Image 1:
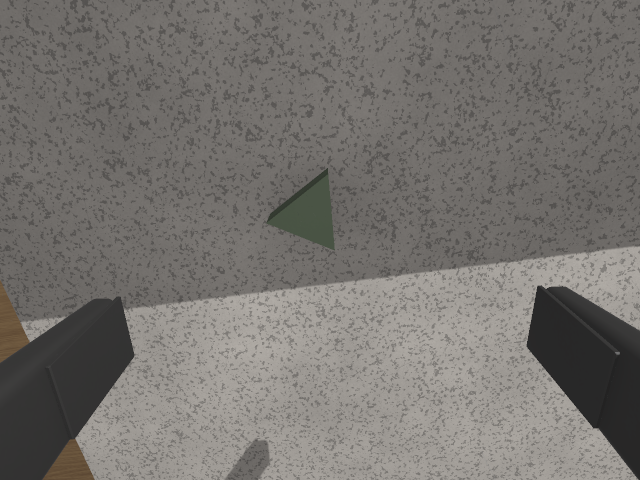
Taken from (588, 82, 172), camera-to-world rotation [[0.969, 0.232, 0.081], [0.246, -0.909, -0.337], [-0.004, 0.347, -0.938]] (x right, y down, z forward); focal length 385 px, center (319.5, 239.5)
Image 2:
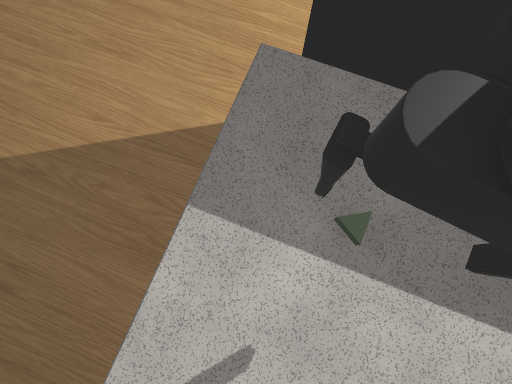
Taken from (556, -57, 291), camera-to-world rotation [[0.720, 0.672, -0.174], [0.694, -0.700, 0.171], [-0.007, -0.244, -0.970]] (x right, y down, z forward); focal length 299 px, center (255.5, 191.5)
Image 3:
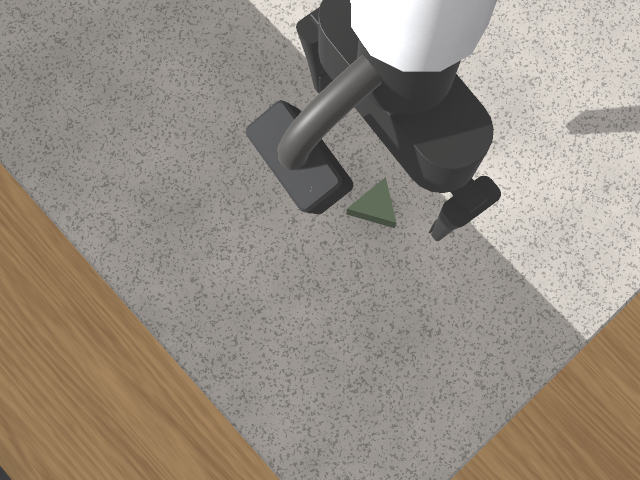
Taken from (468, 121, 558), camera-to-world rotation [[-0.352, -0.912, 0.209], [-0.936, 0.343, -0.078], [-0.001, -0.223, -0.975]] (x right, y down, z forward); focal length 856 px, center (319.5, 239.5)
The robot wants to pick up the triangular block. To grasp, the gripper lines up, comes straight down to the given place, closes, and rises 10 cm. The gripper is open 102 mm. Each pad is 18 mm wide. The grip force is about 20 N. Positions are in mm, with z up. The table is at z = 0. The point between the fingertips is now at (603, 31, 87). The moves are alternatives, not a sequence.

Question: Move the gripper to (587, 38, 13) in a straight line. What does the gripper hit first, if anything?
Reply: Nothing

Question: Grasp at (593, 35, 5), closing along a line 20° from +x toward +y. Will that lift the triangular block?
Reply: Yes.

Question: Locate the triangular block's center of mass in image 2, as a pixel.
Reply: (354, 225)

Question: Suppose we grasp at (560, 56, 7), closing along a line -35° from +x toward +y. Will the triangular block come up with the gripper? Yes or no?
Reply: No

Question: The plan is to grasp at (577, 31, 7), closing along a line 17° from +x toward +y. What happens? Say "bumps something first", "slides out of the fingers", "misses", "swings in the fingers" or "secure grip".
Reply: secure grip

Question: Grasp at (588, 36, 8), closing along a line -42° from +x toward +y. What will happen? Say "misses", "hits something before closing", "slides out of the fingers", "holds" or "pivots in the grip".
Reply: holds

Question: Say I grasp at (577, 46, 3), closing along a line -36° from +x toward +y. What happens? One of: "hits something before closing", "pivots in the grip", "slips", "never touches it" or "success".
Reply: success

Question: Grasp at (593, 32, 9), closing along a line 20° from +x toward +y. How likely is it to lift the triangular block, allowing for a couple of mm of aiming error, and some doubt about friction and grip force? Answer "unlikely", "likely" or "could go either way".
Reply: likely
